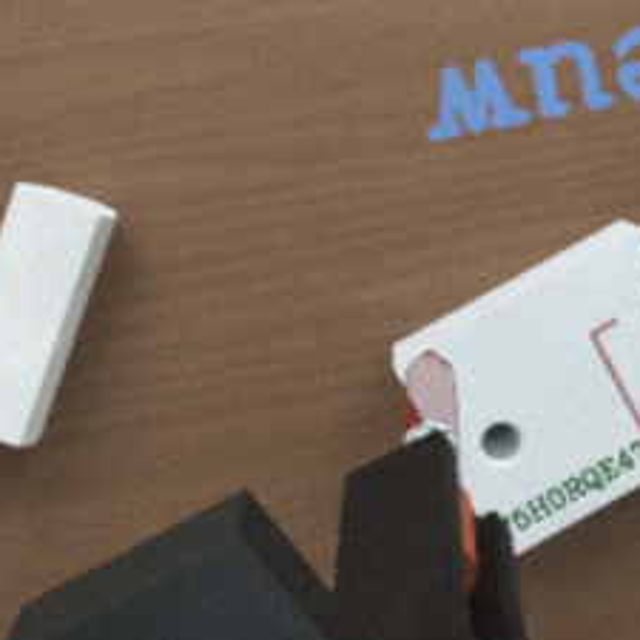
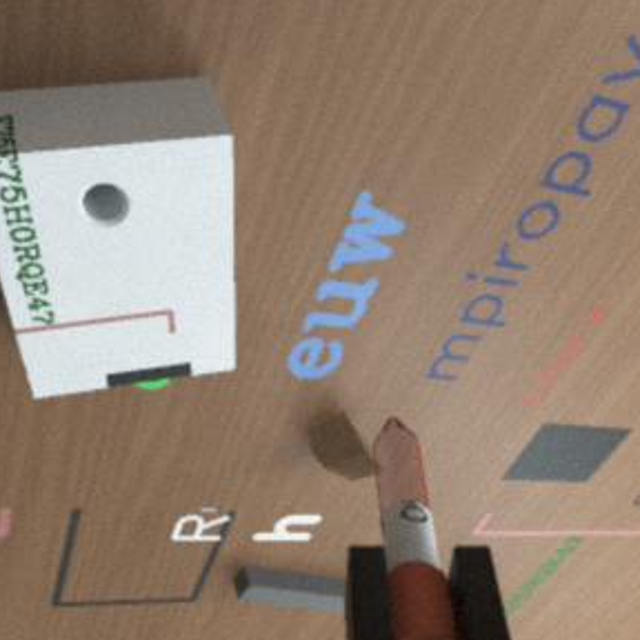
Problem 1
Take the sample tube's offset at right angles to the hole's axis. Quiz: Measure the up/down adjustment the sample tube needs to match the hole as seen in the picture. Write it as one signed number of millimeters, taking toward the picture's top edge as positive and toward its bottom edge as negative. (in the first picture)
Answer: -40 mm

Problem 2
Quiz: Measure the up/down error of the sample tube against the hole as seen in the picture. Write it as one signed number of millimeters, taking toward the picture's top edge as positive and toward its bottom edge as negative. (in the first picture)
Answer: +40 mm

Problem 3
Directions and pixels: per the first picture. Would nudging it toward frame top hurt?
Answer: Yes

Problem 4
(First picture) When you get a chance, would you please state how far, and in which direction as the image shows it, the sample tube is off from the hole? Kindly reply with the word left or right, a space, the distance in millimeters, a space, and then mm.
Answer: left 21 mm

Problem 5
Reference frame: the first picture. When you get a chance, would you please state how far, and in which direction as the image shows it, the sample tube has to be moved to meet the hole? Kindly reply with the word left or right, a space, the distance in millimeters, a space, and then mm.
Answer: right 21 mm

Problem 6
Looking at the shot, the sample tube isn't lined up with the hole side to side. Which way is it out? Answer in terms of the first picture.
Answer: Left

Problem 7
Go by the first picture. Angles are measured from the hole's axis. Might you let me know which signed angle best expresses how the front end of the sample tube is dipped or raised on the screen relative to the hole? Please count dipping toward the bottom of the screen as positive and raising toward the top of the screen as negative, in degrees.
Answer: -18.2°
